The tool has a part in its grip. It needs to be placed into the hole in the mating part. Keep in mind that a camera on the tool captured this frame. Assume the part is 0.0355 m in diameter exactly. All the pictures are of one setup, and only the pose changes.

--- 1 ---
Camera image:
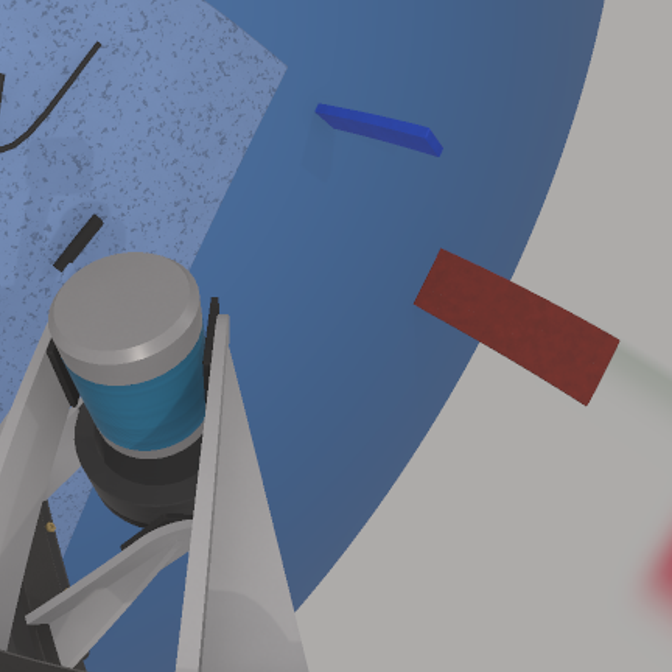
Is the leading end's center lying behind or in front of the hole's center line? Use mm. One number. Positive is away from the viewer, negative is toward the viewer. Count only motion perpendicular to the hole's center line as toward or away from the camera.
3.6

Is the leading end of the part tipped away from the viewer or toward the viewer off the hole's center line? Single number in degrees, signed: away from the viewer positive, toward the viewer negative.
0

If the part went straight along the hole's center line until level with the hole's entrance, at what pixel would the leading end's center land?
(155, 415)

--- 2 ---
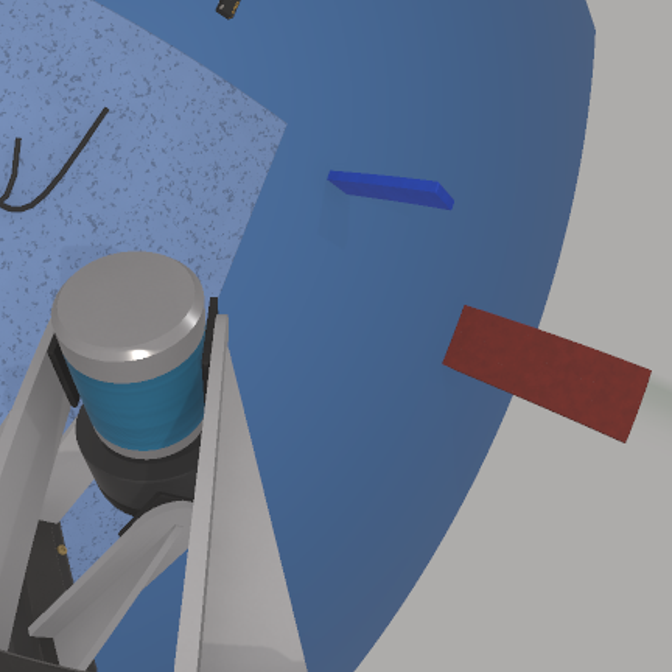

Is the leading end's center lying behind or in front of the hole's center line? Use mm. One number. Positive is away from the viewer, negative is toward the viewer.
-3.0

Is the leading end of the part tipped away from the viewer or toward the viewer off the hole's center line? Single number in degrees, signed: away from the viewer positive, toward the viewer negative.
11

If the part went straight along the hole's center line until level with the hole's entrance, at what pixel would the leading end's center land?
(153, 420)

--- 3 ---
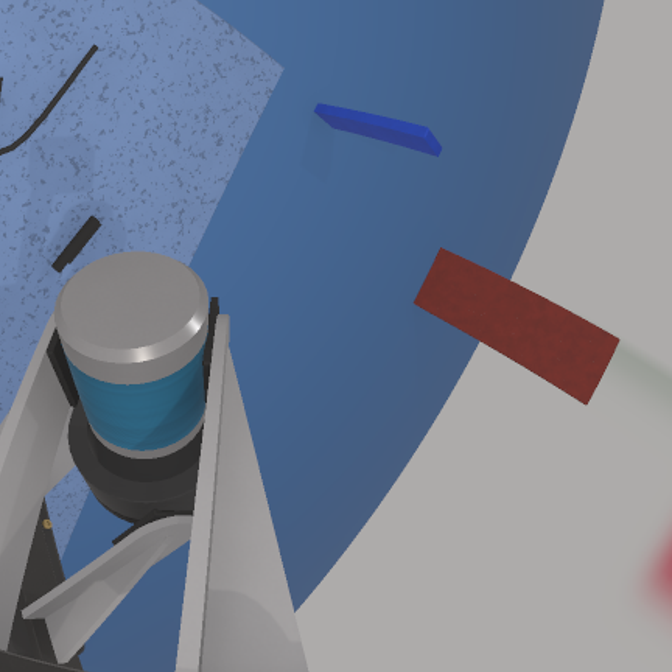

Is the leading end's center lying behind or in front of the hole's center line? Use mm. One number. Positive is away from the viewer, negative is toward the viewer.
0.9

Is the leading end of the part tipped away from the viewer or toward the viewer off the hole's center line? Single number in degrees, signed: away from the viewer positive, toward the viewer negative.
1

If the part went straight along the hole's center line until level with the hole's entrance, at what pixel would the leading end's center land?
(149, 420)

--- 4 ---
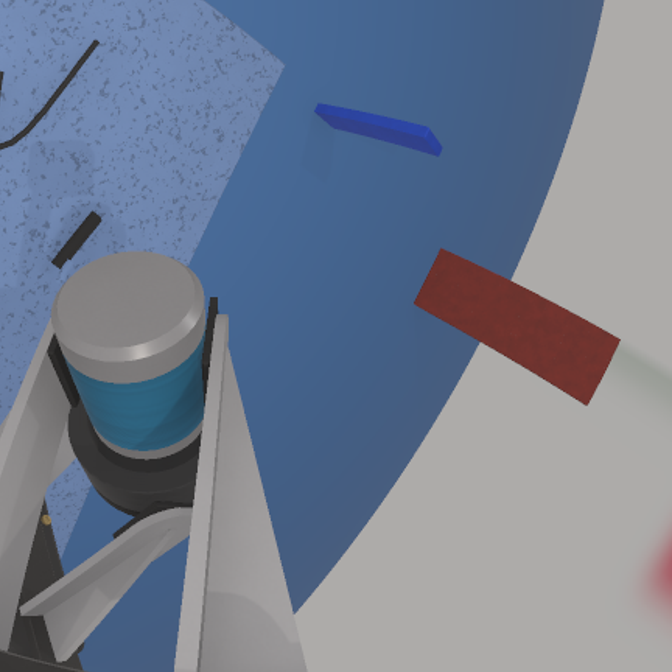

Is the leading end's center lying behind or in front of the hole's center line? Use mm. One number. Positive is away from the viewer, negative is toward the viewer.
0.0

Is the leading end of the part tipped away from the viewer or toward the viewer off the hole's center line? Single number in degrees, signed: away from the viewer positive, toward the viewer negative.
0

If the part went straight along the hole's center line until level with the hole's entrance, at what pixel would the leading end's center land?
(151, 413)

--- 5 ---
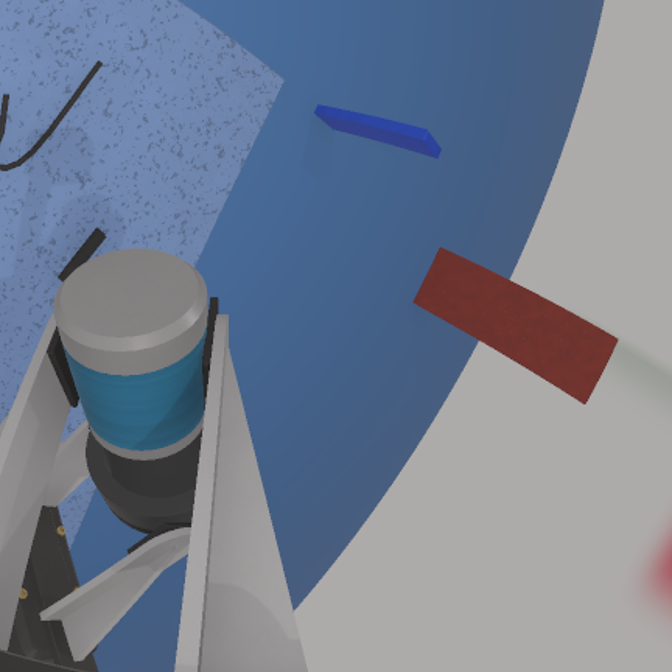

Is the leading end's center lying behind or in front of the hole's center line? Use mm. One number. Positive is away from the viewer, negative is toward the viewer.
-1.8

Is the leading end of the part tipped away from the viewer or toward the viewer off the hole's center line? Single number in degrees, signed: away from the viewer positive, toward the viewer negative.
-3

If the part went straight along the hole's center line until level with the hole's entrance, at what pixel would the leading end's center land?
(157, 449)
